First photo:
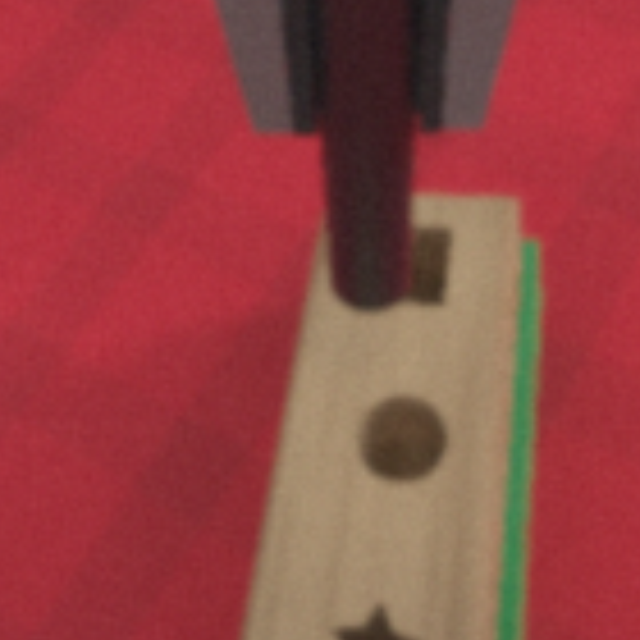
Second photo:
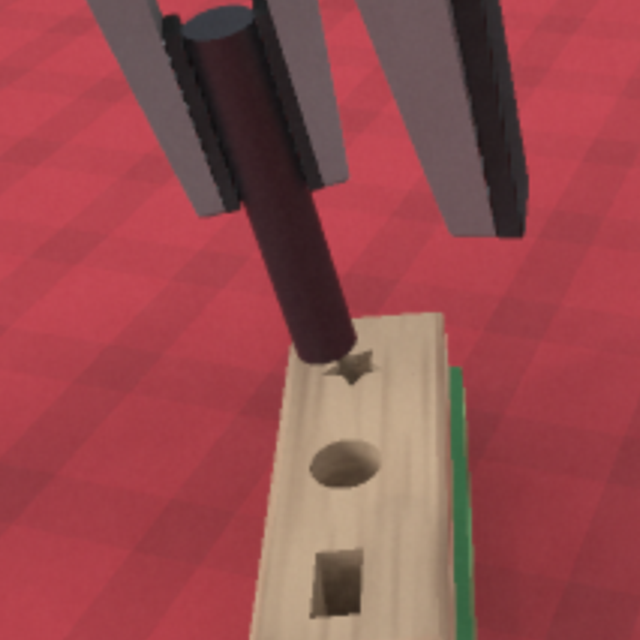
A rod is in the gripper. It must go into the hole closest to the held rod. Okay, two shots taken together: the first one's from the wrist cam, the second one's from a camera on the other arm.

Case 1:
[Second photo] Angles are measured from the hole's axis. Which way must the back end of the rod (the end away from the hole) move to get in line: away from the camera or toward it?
Away from the camera
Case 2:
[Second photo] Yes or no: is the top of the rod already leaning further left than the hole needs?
yes
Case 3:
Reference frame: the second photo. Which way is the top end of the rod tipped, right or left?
It's tipped left.
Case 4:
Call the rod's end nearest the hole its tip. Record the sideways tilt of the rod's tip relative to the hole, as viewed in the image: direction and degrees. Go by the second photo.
Right, 7.3°
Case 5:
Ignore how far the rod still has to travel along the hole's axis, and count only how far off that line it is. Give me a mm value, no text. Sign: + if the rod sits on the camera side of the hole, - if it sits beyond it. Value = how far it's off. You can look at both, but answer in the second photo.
7.5
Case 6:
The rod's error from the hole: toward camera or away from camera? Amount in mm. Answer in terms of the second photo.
Toward camera, 7.5 mm.
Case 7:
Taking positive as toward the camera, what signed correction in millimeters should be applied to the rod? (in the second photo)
-7.5 mm
